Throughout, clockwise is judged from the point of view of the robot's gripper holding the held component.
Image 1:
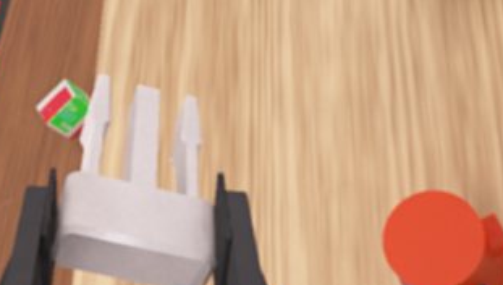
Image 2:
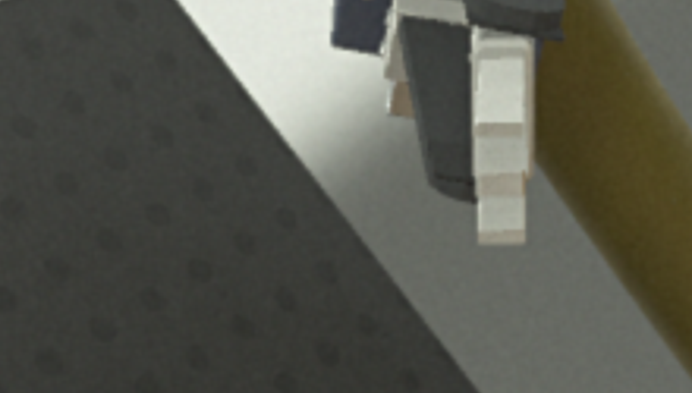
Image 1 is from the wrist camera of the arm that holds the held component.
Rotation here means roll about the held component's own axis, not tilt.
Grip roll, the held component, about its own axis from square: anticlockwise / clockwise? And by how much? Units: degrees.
13.8 degrees clockwise
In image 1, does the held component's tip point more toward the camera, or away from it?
Away
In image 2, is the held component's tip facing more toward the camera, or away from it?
Toward
